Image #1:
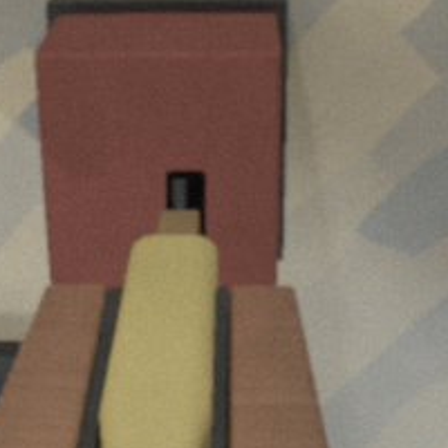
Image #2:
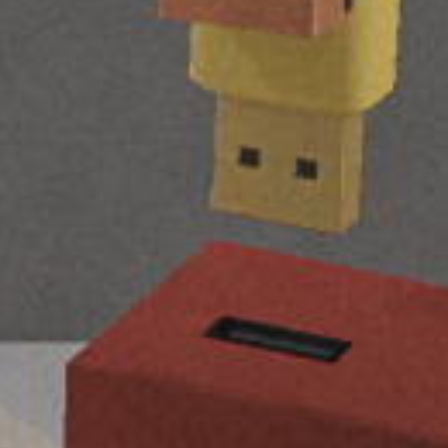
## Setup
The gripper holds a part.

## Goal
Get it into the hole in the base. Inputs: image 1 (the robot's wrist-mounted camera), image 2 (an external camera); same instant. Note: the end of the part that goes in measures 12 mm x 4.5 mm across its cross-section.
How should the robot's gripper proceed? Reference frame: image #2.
It's lined up and straight, so push it straight in.

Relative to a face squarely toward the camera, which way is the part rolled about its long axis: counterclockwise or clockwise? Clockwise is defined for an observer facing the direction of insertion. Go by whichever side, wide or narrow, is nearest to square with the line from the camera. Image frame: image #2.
Clockwise

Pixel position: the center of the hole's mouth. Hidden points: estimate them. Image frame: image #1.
(186, 216)

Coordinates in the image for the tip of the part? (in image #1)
(180, 255)

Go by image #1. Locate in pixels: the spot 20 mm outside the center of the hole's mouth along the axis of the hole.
(179, 286)

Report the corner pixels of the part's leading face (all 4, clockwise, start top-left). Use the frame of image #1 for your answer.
(160, 209), (198, 209), (199, 300), (162, 300)

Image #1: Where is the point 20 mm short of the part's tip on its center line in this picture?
(171, 337)

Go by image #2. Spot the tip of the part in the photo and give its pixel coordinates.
(284, 215)

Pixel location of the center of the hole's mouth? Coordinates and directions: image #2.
(277, 339)

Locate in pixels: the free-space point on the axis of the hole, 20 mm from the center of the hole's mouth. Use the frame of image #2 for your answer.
(288, 128)

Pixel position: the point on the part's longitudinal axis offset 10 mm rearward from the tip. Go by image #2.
(290, 108)

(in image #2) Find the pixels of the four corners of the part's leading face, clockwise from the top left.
(210, 210), (231, 193), (358, 219), (339, 237)

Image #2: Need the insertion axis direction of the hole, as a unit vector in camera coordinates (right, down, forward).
[-0.10, 0.93, 0.36]

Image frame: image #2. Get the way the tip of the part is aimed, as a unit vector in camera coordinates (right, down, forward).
[-0.10, 0.93, 0.36]

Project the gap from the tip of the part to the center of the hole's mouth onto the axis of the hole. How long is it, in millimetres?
12 mm

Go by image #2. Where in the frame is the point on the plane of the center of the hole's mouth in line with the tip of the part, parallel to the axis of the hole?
(278, 338)

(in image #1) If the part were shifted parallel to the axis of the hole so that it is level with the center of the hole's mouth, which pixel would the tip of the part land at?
(184, 217)
